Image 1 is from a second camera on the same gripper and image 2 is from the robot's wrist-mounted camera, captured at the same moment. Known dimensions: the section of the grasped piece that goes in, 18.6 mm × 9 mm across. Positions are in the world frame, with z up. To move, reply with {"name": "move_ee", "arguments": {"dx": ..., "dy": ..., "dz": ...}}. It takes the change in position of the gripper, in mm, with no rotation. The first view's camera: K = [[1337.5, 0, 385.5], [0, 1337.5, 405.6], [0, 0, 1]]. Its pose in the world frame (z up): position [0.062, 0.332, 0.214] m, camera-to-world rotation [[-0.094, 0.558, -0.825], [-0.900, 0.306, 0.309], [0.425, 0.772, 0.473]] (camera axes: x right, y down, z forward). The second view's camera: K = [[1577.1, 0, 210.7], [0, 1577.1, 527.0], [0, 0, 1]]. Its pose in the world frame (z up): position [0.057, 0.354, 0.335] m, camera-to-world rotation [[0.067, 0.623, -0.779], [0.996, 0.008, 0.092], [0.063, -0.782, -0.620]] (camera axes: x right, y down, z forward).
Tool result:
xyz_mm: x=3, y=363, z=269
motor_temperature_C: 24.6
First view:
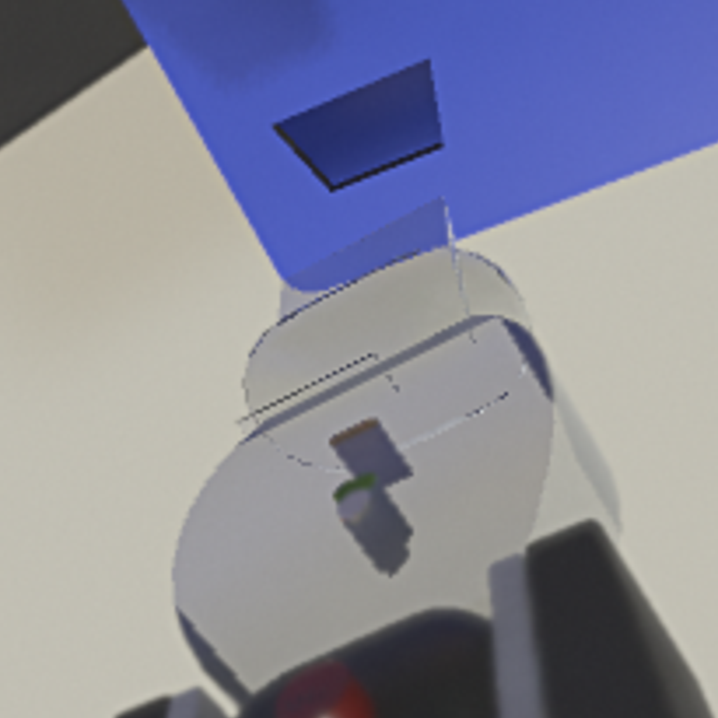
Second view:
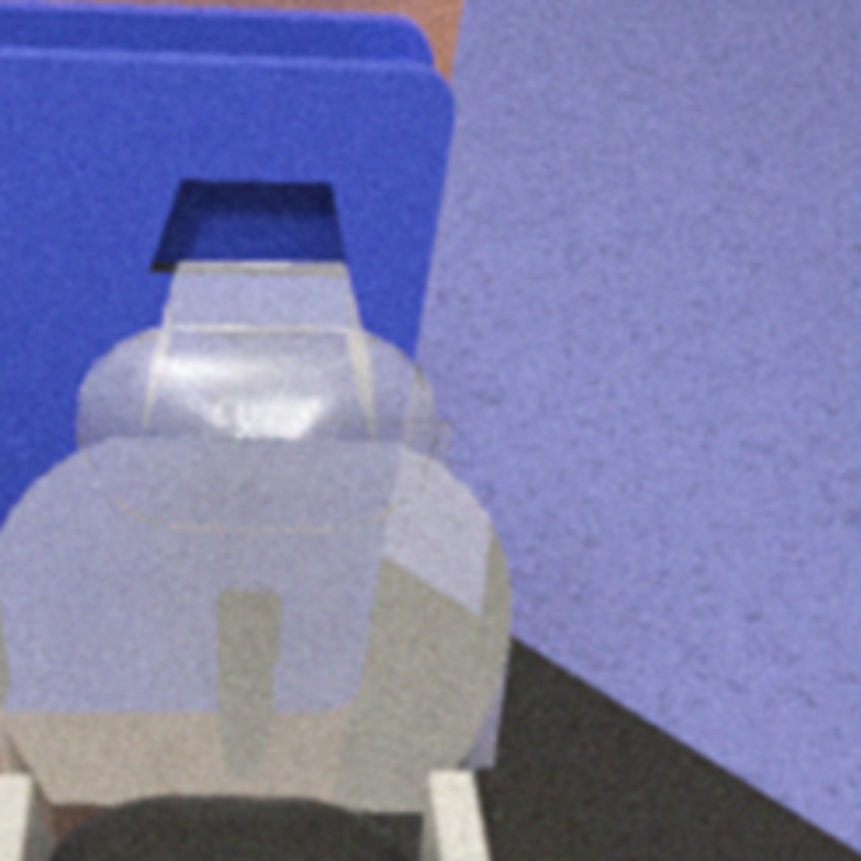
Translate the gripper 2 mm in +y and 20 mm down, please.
{"name": "move_ee", "arguments": {"dx": 0, "dy": 2, "dz": -20}}
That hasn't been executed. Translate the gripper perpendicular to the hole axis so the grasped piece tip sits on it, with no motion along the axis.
{"name": "move_ee", "arguments": {"dx": 0, "dy": 2, "dz": -6}}
